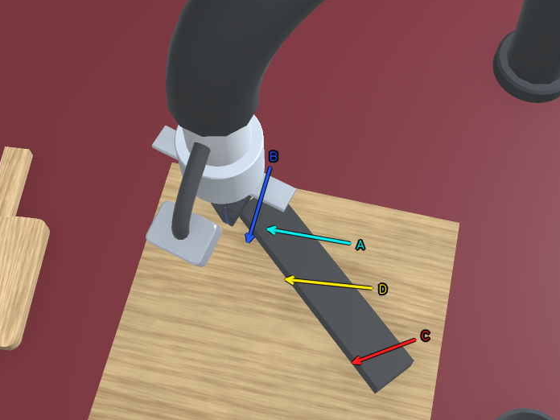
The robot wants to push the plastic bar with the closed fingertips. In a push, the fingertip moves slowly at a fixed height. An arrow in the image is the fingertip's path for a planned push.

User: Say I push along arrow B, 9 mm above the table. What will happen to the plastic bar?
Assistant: It slides, and turns counterclockwise by about 20° (seen from above).
